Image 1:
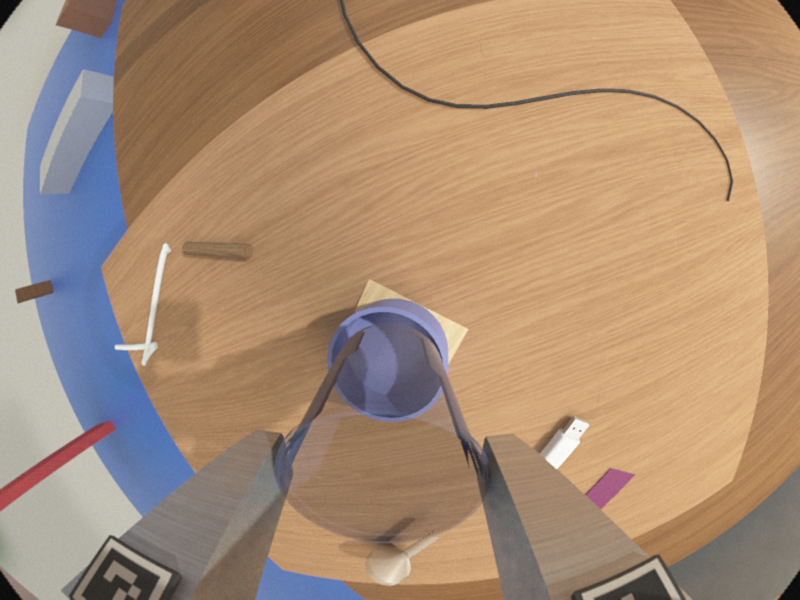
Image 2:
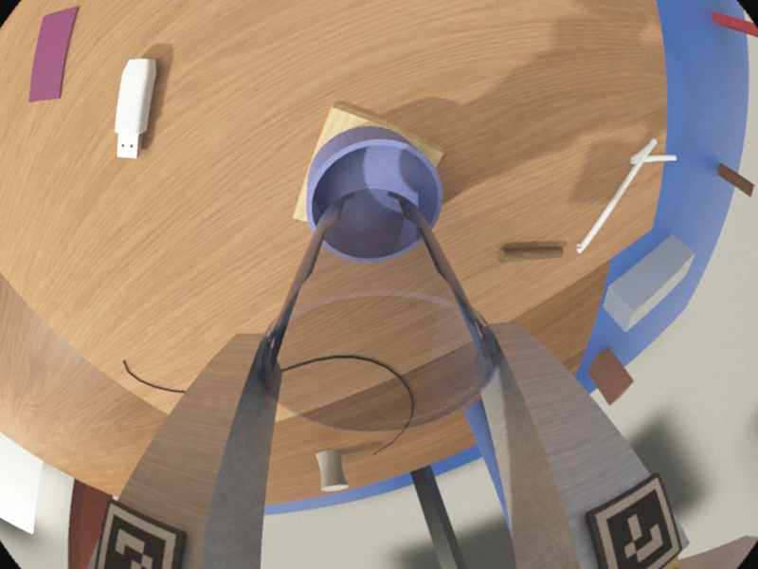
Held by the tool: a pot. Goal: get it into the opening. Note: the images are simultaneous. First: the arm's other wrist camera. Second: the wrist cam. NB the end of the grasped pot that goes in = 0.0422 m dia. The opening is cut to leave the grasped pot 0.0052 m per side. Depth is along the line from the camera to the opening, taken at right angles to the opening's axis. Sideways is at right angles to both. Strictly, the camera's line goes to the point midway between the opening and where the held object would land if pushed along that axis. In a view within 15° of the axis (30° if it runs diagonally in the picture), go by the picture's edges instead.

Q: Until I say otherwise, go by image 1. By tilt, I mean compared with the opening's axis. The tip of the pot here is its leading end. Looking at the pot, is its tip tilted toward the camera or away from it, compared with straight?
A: toward
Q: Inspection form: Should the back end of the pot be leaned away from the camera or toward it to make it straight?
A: The back end should be leaned 2° toward the camera.
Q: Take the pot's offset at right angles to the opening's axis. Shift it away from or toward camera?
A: Away
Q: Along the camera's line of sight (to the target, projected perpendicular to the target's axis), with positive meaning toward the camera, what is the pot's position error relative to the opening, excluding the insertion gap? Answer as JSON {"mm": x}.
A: {"mm": 6.8}
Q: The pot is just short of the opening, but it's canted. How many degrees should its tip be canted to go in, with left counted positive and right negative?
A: -11°
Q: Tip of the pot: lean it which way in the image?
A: Right
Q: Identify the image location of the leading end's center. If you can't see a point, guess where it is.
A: x=389, y=373
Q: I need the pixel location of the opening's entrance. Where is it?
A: x=385, y=368
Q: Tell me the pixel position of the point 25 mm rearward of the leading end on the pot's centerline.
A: x=386, y=411
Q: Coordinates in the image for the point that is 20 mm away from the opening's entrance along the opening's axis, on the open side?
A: x=375, y=386
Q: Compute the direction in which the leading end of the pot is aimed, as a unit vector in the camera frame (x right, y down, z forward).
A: [0.00, -0.26, 0.97]
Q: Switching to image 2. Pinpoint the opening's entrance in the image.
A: x=376, y=207
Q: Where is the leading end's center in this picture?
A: x=372, y=244
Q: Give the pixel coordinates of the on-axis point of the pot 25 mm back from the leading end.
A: x=374, y=286
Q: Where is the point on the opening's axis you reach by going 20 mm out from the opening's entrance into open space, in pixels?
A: x=387, y=233
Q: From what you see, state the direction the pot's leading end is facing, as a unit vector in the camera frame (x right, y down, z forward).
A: [-0.04, -0.61, 0.80]
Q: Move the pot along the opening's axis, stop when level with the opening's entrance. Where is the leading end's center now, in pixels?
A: x=365, y=219
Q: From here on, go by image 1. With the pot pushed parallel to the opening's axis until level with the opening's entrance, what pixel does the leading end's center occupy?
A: x=396, y=358
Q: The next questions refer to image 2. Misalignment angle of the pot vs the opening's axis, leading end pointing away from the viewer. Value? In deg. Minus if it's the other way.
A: 9
